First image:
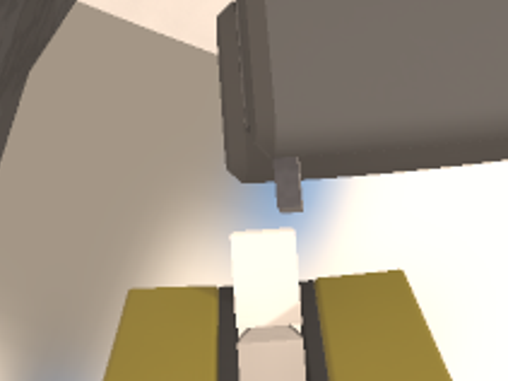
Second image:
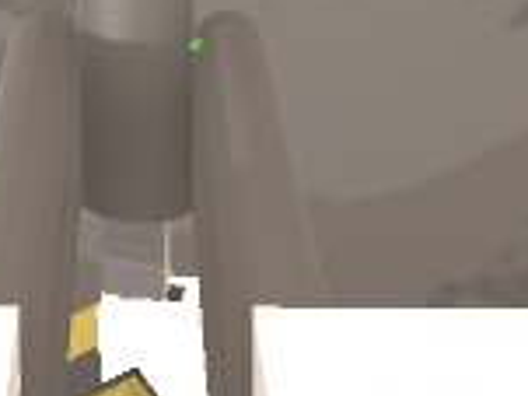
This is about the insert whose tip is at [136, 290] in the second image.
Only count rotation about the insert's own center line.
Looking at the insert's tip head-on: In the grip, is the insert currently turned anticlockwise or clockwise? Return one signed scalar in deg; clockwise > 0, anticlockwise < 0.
-15
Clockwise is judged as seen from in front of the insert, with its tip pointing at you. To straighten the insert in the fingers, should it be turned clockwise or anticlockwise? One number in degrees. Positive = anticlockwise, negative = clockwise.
-15
